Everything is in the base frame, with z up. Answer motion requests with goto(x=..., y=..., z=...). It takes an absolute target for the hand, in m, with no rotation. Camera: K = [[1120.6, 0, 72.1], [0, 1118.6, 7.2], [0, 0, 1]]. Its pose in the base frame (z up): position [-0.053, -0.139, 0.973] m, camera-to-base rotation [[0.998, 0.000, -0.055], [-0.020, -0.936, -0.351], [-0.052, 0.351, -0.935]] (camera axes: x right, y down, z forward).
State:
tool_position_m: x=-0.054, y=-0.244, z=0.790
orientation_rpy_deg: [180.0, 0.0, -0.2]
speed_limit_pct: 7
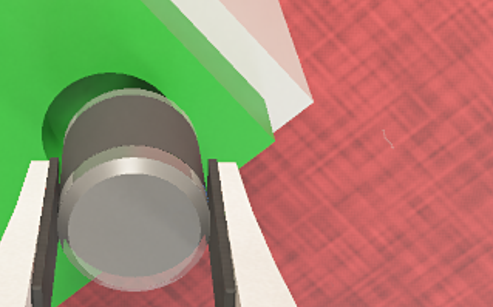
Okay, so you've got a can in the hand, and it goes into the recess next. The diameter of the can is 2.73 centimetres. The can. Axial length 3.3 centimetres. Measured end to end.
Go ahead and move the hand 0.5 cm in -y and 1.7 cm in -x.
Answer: goto(x=-0.071, y=-0.249, z=0.790)

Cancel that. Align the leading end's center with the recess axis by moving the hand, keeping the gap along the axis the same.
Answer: goto(x=-0.058, y=-0.245, z=0.790)
